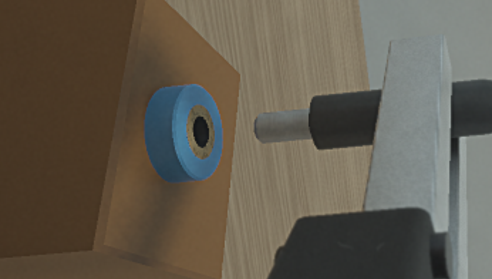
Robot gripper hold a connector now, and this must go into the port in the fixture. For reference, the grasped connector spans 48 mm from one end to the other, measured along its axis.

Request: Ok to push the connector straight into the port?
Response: Yes. It's lined up and straight, so guide it straight in.
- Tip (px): (257, 128)
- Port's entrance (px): (201, 131)
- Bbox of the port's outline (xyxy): [192, 115, 208, 147]
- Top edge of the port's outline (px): (199, 115)
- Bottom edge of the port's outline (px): (202, 147)
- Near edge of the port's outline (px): (192, 132)
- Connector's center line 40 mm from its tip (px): (480, 107)
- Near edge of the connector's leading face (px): (253, 129)
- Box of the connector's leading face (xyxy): [253, 118, 262, 139]
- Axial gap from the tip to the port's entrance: 10.4 mm
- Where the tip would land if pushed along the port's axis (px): (202, 134)
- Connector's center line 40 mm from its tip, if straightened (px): (479, 106)
